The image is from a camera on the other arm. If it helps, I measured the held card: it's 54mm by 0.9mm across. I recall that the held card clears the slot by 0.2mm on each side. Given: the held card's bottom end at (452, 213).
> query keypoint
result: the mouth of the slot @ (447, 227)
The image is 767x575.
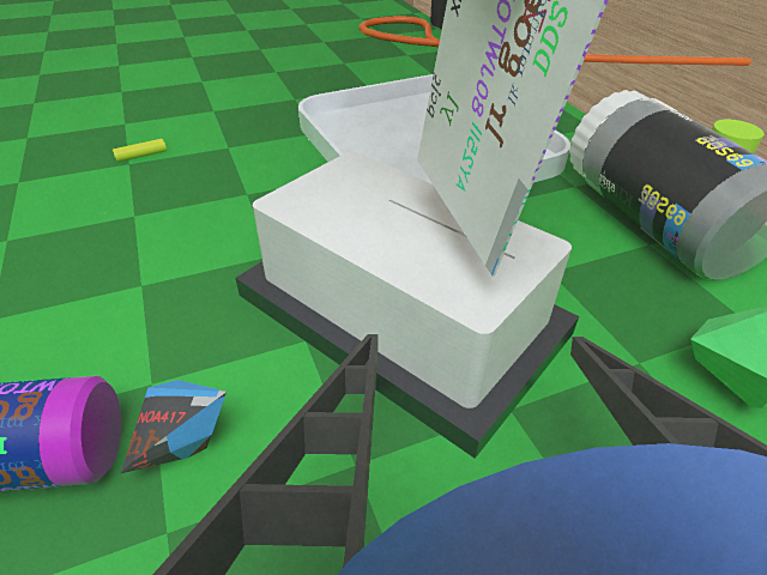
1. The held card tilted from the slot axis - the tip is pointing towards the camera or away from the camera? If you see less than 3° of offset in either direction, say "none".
away
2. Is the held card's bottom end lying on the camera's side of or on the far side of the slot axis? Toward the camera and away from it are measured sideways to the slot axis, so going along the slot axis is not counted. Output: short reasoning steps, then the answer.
Tip at (452, 213), slot at (447, 227)
Gap along the axis ≈ 17.3 mm
Pushed straight in, it lands at (447, 256)
Its miss has a component of 29.3 px towards the camera
Scale that way ≈ 1.72 px/mm
Offset = 29.3 / 1.72 = 17.0 mm
Answer: camera's side
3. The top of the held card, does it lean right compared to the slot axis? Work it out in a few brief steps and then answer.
Tip at (452, 213)
50 mm back along its center line: (495, 60)
If it were straight, that would be at (472, 46)
The difference has a component of 24.0 px right
At about 4.11 px/mm, that's 24.0 / 4.11 = 5.8 mm
Its top leans asin(5.8 / 50) = 7° that way, so its tip points left
Answer: yes
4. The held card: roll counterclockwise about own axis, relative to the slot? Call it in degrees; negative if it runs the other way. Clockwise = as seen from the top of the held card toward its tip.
-28
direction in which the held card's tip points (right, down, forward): [-0.11, 0.63, 0.77]
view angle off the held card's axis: 49°
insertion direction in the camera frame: [-0.01, 0.75, 0.67]
